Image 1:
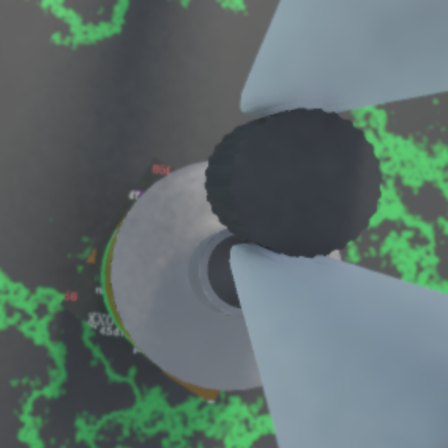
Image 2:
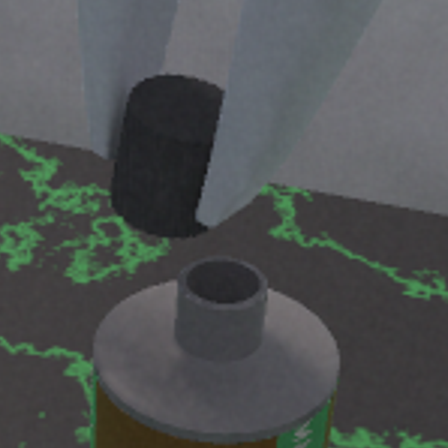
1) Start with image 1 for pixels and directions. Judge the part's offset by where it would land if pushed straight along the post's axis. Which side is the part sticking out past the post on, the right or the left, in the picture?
right
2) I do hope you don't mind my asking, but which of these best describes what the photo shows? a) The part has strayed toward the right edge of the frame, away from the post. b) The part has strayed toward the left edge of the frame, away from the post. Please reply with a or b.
a
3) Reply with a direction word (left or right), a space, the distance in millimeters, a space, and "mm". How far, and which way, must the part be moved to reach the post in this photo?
left 2.0 mm
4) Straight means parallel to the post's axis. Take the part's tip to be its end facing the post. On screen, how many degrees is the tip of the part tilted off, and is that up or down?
10°, up
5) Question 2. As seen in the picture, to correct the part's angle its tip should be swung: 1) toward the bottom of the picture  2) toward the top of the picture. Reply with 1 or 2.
1
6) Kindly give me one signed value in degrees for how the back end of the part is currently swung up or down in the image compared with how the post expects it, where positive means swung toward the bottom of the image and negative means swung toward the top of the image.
+10°
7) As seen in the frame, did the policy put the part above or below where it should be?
Above
